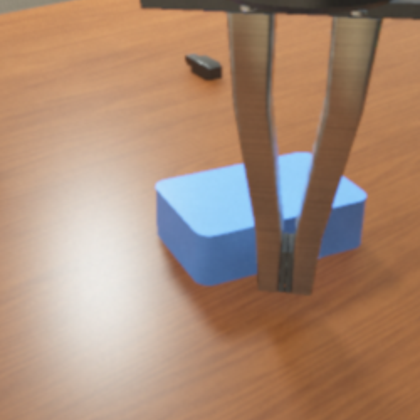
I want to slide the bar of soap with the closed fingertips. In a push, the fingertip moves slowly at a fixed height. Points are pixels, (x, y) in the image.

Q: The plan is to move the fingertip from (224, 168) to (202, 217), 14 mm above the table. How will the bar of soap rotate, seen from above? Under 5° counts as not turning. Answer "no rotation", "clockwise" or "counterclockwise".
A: counterclockwise
